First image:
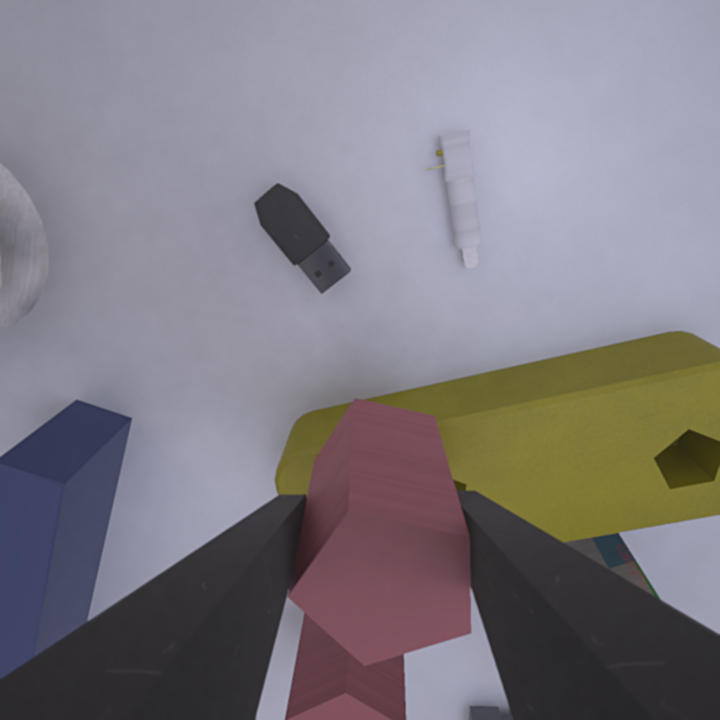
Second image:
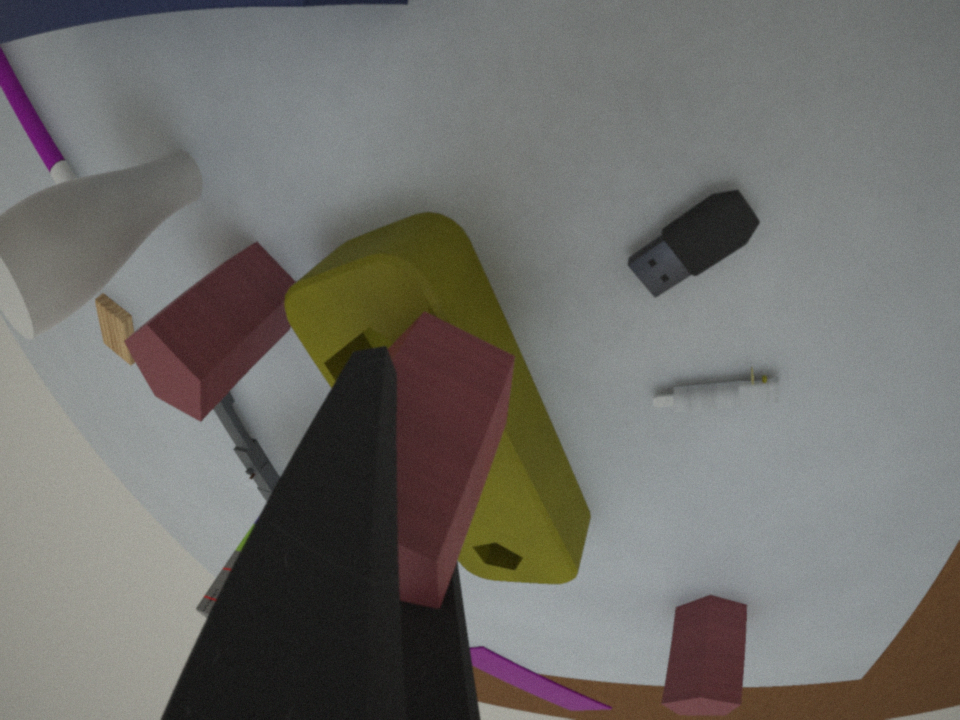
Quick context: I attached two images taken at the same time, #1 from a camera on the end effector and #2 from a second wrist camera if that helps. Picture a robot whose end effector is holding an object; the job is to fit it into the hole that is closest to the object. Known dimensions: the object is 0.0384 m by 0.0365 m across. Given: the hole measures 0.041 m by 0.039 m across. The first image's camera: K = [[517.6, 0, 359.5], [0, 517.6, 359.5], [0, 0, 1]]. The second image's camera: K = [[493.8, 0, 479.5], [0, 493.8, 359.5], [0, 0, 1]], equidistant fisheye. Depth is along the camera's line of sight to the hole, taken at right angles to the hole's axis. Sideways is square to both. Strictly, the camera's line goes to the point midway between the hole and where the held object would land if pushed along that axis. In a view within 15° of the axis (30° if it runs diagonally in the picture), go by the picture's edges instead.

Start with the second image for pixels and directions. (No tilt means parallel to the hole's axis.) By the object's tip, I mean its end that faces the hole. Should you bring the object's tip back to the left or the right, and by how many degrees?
The right, 3°
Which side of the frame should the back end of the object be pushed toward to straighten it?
Left
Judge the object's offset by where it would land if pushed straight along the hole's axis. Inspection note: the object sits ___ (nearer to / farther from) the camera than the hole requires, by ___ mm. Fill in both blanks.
Nearer to, 20.1 mm
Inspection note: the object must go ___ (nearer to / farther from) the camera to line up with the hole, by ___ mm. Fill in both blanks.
Farther from, 20.1 mm
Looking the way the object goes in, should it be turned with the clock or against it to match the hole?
With it
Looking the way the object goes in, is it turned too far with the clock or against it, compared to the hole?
Against it
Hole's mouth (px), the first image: (406, 514)
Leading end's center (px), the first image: (381, 455)
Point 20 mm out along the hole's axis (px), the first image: (408, 559)
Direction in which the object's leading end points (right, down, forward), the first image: [0.01, -0.32, 0.95]
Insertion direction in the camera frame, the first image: [0.05, -0.35, 0.94]
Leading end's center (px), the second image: (448, 376)
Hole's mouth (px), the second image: (387, 389)
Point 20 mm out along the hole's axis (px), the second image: (354, 437)
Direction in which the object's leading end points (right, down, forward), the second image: [0.28, -0.62, 0.73]
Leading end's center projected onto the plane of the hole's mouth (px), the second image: (451, 372)
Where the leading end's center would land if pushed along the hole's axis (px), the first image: (381, 452)
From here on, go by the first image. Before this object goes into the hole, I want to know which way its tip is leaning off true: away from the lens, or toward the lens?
Away from the lens
